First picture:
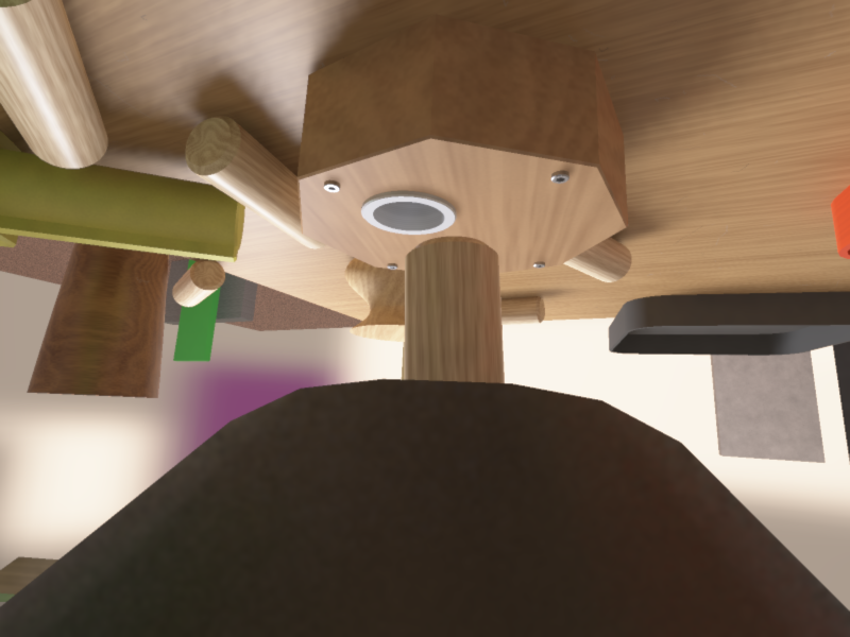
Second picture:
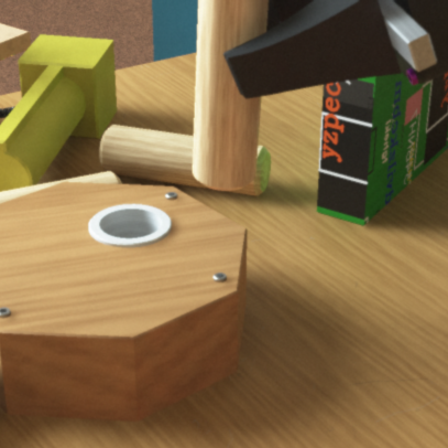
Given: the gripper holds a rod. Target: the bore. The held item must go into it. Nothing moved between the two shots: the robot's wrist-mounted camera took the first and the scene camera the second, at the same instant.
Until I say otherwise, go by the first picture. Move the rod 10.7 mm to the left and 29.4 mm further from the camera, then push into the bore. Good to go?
No. Swing the rod's back end 3° to the left and 2° further from the camera, pivoting on its leading end. Then make that move, and push it straight in.
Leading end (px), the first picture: (451, 251)
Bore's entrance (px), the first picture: (408, 217)
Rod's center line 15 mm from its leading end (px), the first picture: (452, 319)
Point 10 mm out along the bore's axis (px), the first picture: (407, 250)
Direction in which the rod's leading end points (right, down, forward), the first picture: [-0.01, -0.97, 0.25]
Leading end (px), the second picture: (224, 178)
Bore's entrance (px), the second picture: (130, 223)
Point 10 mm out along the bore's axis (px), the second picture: (129, 195)
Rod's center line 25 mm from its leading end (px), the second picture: (227, 104)
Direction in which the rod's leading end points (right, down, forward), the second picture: [-0.06, 0.81, 0.59]
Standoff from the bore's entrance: 19.9 mm
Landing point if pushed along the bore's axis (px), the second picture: (223, 233)
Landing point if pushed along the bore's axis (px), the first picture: (454, 165)

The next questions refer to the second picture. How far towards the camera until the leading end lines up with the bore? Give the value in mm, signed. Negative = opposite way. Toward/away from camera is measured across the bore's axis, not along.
-8.2

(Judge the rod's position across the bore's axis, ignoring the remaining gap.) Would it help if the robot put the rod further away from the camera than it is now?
Yes
